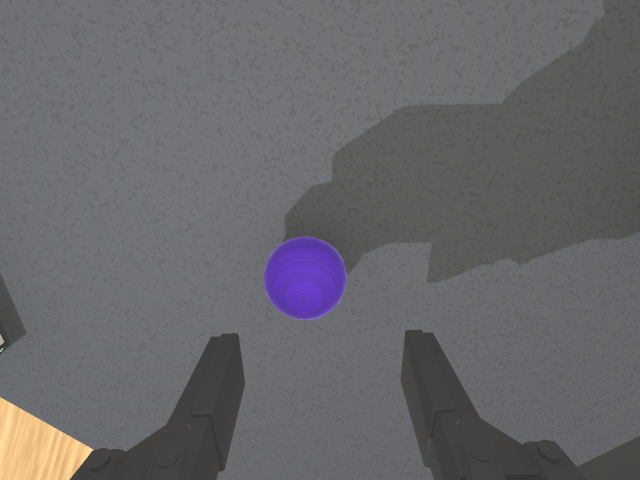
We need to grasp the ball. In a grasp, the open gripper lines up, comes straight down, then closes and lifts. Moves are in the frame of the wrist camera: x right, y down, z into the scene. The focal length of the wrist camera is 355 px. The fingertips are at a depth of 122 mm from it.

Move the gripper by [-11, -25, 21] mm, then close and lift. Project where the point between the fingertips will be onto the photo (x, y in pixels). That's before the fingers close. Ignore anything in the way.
[294, 279]

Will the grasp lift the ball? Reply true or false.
true

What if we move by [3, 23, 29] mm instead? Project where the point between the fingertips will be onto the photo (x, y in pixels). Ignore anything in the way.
[329, 388]
